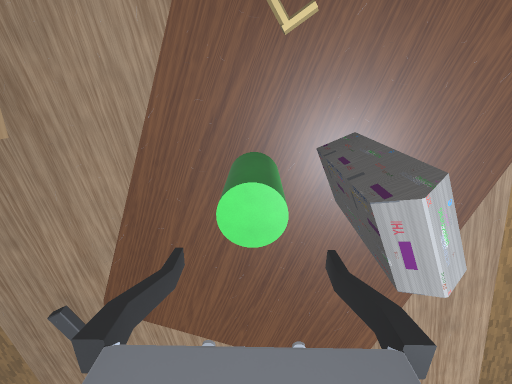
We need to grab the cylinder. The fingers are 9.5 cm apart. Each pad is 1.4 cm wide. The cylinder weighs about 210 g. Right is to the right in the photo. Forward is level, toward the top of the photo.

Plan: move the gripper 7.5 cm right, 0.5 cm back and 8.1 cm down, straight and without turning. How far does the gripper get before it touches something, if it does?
About 2.7 cm

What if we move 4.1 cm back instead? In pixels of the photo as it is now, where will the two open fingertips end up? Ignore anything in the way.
(189, 304) and (320, 307)

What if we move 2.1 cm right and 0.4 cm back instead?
(215, 261) and (356, 263)

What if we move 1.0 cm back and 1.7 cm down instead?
(191, 255) and (319, 257)

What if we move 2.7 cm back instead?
(187, 289) and (322, 291)

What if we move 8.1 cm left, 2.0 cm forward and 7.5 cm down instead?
(114, 188) and (219, 190)

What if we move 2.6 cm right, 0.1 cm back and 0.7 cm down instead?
(224, 252) and (361, 254)

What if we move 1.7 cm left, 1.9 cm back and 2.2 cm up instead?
(150, 303) and (304, 306)

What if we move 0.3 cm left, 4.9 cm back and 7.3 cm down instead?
(204, 254) and (300, 256)
